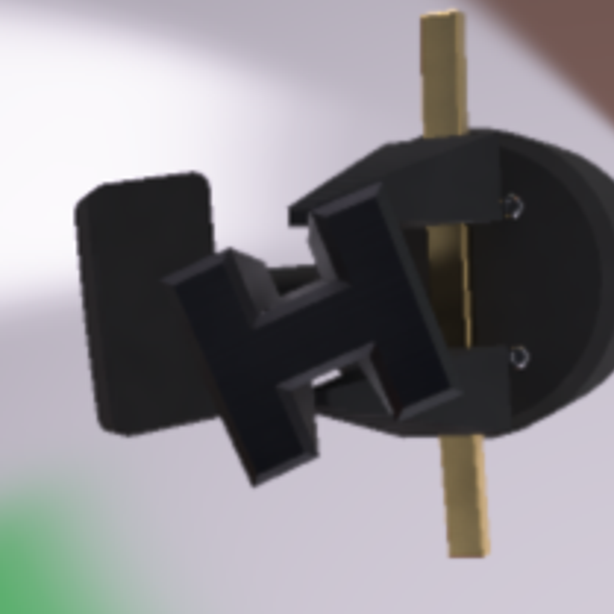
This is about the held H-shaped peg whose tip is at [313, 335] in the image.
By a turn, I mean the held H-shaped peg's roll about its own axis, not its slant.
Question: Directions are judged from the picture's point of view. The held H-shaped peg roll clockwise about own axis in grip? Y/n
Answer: No
